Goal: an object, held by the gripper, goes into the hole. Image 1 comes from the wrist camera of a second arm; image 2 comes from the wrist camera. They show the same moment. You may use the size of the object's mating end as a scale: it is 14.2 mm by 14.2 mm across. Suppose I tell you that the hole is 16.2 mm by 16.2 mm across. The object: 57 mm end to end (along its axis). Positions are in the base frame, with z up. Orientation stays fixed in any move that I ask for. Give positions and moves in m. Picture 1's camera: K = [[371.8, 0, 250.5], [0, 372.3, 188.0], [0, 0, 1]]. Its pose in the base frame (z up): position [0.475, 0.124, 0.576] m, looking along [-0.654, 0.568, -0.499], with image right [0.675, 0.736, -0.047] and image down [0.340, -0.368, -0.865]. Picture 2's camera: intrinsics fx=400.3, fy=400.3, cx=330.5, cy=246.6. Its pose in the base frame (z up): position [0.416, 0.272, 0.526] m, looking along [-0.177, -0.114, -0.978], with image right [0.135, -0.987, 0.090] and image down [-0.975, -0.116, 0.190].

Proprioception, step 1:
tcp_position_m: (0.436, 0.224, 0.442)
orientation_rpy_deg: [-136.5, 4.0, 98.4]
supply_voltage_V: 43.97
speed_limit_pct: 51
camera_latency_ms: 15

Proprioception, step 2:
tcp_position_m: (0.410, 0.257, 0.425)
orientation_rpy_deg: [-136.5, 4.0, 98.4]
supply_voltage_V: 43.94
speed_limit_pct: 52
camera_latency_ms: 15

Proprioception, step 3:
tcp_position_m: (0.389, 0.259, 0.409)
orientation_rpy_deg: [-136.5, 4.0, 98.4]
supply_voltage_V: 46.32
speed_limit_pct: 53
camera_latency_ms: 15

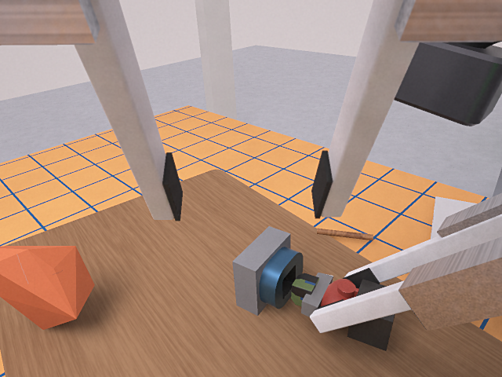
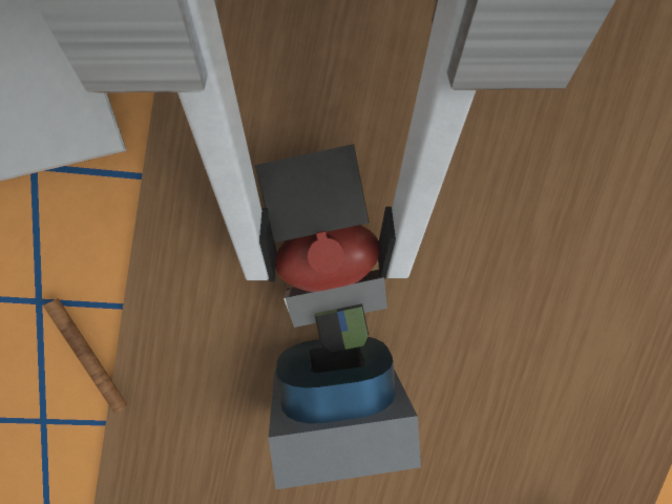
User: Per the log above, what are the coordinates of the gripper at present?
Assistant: (0.389, 0.259, 0.409)
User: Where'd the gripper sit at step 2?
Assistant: (0.410, 0.257, 0.425)
